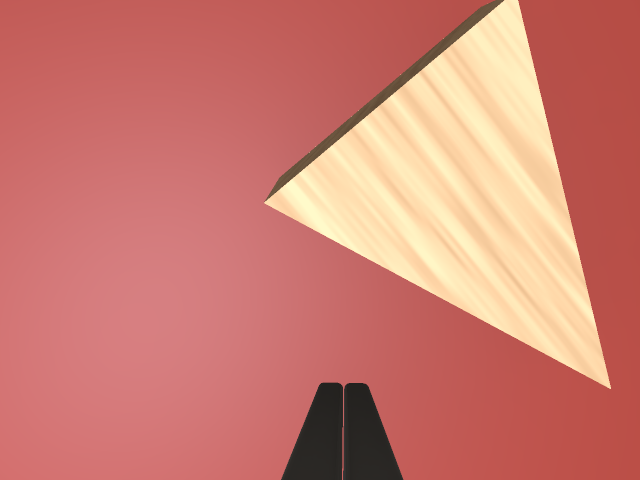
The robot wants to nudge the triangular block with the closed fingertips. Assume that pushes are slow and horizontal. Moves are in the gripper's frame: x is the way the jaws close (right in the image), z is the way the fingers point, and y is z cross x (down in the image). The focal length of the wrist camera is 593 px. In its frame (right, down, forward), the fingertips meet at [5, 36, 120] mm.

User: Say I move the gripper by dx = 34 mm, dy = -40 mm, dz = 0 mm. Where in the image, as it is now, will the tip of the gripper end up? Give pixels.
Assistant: [534, 229]

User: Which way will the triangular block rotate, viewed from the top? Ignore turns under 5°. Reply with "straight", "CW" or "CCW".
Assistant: CCW

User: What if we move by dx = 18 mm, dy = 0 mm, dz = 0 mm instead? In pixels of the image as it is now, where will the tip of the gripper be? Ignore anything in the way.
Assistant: [432, 419]
